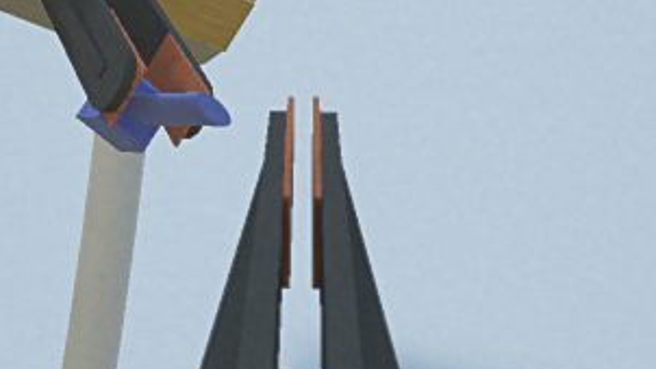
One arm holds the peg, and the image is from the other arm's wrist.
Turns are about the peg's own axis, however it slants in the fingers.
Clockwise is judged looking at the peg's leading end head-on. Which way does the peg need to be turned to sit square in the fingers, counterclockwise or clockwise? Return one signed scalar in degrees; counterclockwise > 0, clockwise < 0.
19.5
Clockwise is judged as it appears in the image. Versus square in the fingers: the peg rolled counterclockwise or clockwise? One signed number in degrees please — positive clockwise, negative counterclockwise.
19.5
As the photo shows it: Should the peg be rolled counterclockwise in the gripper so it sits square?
Yes
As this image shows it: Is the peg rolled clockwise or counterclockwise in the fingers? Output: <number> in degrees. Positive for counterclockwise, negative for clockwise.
-19.5
